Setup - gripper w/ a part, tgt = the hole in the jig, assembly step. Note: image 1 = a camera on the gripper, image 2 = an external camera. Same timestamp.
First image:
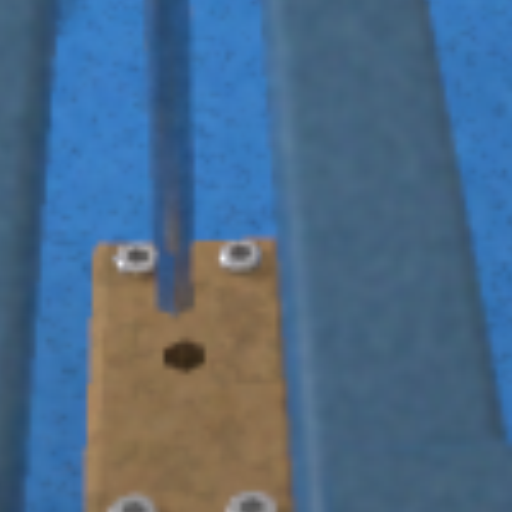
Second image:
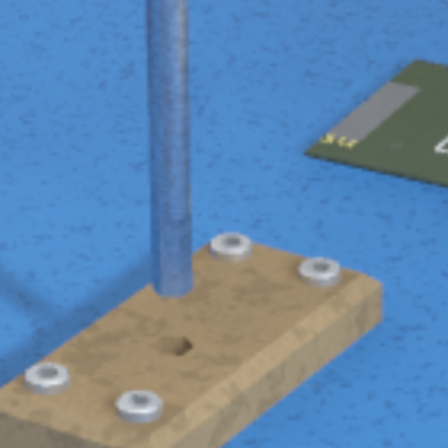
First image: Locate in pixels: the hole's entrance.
[184, 355]
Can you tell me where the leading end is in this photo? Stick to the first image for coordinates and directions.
[175, 303]
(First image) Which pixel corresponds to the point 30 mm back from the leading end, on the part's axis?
[169, 94]
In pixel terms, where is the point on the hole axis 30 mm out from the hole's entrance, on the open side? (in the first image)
[173, 157]
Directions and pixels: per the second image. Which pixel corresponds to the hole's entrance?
[171, 345]
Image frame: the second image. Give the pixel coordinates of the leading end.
[172, 290]
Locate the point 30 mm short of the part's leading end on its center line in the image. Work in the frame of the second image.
[167, 47]
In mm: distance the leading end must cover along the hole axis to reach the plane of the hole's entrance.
8 mm
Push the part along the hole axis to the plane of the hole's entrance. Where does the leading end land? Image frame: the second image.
[172, 350]
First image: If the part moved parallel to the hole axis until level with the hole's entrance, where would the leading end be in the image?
[178, 349]
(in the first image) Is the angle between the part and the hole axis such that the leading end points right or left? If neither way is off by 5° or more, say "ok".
ok
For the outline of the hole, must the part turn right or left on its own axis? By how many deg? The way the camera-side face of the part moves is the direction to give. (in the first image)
Unclear from this view: somewhere between 20° left and 8° right. A closer look or another angle would help.
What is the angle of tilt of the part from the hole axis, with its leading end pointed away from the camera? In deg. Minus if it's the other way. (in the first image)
0
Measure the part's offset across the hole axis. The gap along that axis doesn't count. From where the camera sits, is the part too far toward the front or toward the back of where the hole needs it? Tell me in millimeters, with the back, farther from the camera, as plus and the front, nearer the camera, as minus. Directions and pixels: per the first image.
+1 mm
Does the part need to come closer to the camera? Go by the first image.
Yes.
